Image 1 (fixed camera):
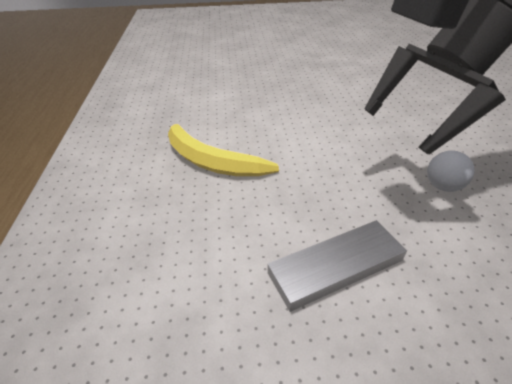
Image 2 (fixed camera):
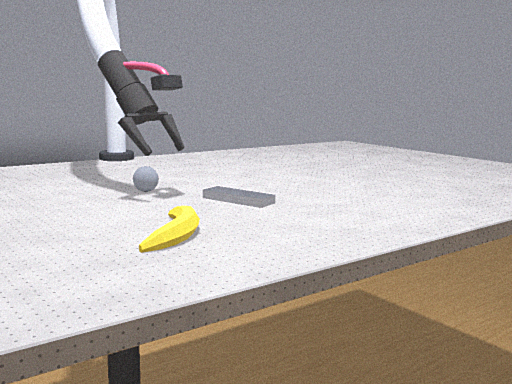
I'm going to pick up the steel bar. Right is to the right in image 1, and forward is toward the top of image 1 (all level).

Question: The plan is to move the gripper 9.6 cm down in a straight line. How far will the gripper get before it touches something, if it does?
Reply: About 8.3 cm
